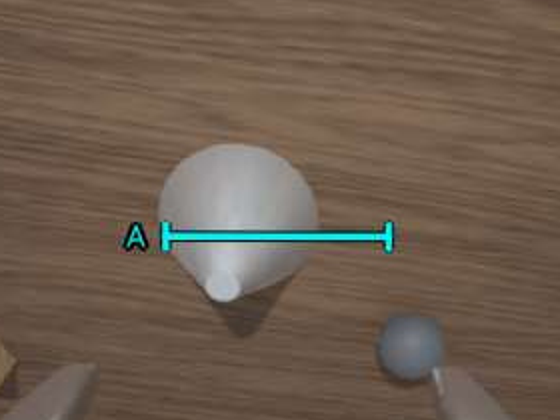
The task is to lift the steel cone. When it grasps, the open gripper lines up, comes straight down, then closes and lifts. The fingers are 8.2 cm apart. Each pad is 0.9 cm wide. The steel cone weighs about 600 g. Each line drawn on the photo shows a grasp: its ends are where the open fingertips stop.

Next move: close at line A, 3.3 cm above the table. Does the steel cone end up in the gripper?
No.
